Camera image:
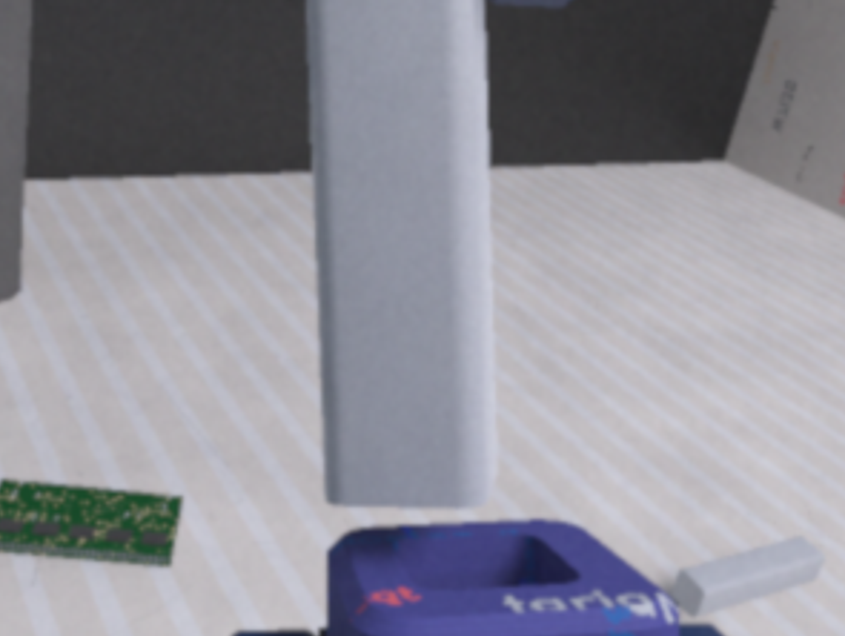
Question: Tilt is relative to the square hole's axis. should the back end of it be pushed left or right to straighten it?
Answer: right

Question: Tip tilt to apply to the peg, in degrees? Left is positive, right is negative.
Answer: +2°

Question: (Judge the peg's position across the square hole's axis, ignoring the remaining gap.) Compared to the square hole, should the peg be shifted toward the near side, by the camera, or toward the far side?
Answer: Toward the near side, 2.6 mm.

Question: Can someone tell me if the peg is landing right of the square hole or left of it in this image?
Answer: It's landing left of it.

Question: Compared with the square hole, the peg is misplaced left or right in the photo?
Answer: Left

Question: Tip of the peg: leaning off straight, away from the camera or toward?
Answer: Away

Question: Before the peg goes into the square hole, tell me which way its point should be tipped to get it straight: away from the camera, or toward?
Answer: Toward
